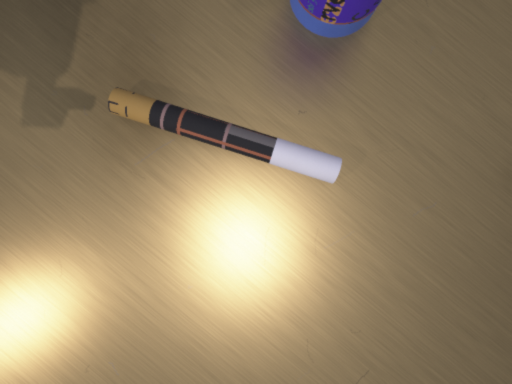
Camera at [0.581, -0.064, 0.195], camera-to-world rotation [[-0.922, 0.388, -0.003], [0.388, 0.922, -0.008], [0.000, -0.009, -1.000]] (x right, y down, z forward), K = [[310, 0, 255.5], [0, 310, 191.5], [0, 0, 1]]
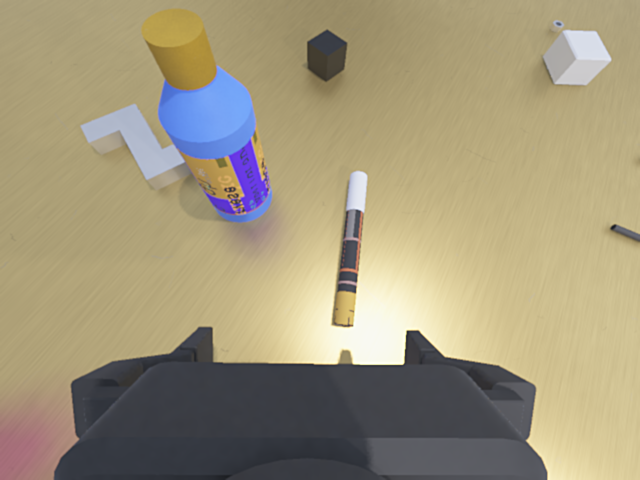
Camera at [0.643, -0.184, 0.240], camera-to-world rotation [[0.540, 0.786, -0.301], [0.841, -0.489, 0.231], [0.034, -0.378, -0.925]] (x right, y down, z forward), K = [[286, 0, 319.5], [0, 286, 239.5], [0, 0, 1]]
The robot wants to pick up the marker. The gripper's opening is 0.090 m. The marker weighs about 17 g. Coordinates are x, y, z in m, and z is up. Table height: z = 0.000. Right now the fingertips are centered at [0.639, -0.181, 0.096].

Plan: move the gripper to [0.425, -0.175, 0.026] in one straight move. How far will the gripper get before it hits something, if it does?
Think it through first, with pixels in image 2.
Path of the gripper's tip: [309, 346] to [193, 138]
Height above the table: 0.096 m to 0.026 m
After 0.143 m, the body of the gripper hits the bottle at [202, 147].
Answer: About 0.143 m

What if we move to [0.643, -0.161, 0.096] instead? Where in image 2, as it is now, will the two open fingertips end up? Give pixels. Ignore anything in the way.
[257, 329] and [442, 331]

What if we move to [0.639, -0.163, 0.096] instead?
[247, 323] and [432, 326]

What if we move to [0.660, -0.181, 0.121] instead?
[216, 393] and [460, 395]

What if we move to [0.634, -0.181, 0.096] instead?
[209, 336] and [398, 339]

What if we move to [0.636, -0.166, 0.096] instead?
[241, 322] and [425, 325]

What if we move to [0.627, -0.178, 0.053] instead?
[231, 328] and [375, 330]
